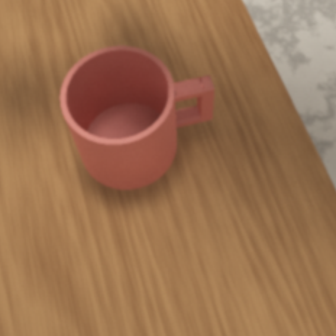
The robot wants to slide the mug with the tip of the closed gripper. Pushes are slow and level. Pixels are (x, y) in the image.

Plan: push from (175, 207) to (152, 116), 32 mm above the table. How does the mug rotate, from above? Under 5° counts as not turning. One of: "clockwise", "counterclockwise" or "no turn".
counterclockwise
